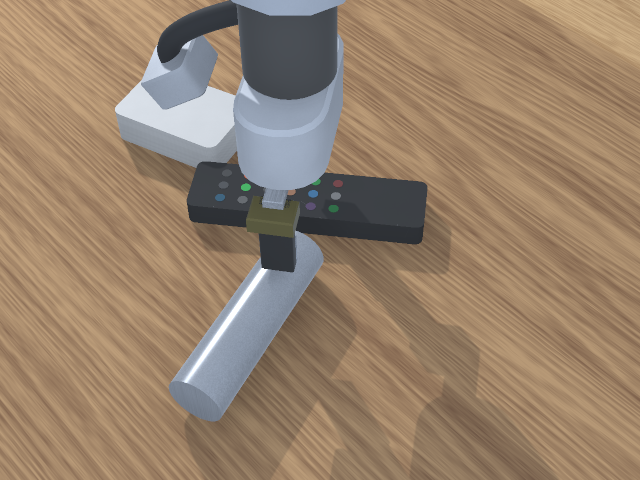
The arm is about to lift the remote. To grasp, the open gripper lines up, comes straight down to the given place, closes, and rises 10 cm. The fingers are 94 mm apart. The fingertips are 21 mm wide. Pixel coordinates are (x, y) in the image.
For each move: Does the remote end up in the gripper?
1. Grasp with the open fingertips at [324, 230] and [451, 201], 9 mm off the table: No
